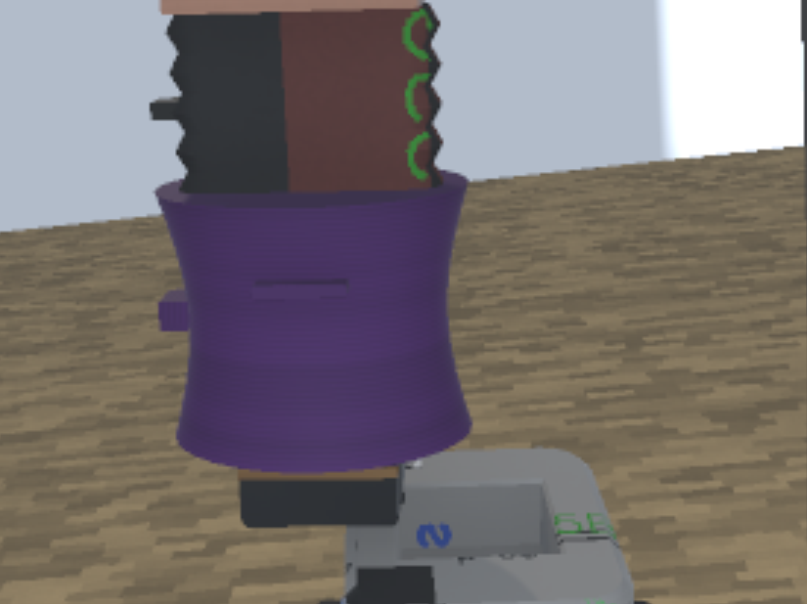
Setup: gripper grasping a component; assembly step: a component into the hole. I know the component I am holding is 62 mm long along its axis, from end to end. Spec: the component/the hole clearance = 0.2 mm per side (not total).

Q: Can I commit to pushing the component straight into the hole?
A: Not yet. Tilt the component's tail end 5° to the near side, pivoting on its leading end. Twist it 5° counterclockwise, as seen from its tail end. Move the component 14.5 mm right and 0.5 mm to the near side. Then guide it straight in.

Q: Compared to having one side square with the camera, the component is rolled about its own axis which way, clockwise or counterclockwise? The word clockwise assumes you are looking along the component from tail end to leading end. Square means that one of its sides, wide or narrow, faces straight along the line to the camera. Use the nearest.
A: Clockwise
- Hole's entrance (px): (474, 516)
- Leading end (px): (328, 498)
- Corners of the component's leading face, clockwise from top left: (268, 474), (402, 472), (395, 526), (246, 527)
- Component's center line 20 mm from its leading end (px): (318, 301)
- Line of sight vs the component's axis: 68°
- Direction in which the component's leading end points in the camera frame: [0.03, 0.95, 0.32]
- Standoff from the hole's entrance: 2.2 mm
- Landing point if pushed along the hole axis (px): (329, 518)
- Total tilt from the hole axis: 5°
